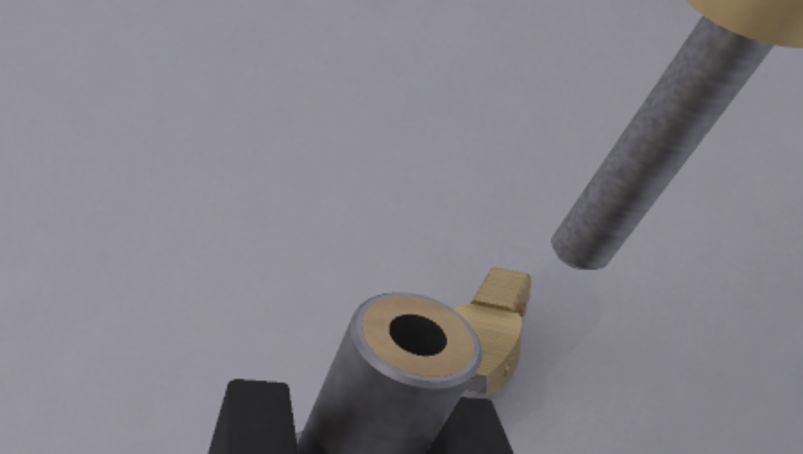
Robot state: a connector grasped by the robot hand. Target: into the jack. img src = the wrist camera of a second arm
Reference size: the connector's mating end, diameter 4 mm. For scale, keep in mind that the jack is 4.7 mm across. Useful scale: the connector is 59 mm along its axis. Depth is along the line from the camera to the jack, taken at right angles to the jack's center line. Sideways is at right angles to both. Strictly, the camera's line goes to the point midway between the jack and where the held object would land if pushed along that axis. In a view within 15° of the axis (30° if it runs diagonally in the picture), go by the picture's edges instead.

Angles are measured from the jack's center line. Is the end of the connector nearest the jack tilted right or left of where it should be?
left
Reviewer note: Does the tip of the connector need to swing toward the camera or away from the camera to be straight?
The tip needs to swing 2.5° away from the camera.
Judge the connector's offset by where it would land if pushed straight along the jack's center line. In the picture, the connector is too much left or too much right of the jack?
Too much right
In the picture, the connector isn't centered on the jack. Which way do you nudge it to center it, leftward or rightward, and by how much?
Leftward, 7 mm
